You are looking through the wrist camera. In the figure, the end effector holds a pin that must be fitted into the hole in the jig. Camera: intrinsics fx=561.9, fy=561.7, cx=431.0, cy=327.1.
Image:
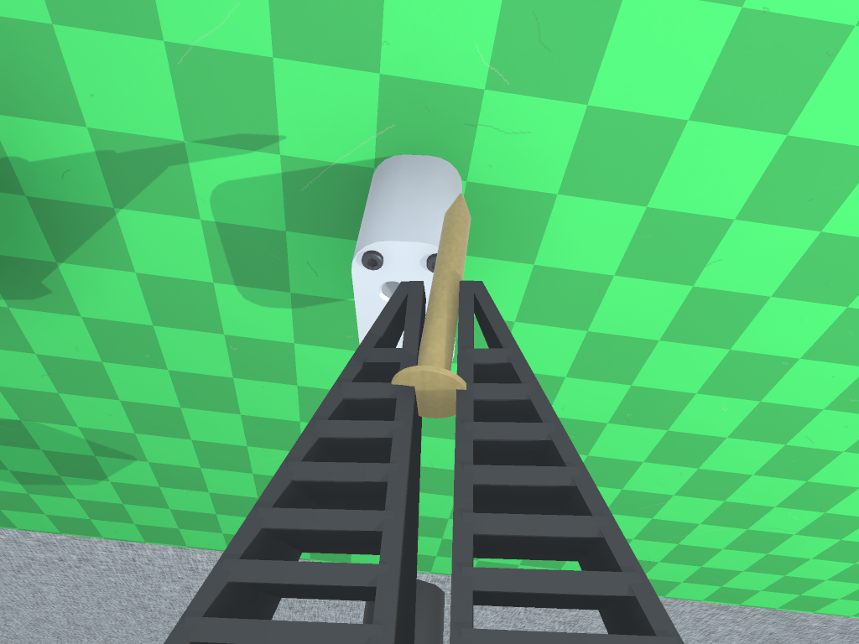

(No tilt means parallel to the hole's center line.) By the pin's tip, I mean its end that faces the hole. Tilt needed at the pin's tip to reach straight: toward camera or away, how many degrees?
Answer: Away, 2°
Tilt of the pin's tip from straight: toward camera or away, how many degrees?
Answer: Toward, 2°
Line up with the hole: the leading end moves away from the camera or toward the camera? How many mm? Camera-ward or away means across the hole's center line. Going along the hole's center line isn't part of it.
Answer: Away, 30.0 mm
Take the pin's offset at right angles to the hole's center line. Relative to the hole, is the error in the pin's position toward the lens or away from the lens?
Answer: Toward the lens
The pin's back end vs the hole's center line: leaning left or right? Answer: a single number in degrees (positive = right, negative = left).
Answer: -4
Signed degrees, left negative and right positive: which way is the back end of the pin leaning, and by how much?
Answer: -4°
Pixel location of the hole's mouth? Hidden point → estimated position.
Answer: (392, 292)
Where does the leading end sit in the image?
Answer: (461, 195)
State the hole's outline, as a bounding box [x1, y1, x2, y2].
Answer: [381, 283, 404, 300]
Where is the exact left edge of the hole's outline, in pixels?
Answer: (381, 290)
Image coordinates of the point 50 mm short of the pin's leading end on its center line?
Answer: (431, 383)
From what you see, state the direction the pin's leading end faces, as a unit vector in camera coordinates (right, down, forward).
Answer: [0.13, -0.73, 0.67]
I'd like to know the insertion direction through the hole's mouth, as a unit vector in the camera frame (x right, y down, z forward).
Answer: [0.06, -0.72, 0.69]
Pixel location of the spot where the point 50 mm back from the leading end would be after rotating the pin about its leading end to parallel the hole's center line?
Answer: (455, 379)
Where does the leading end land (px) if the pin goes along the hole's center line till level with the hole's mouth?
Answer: (461, 194)
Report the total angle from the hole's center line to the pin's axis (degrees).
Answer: 4°
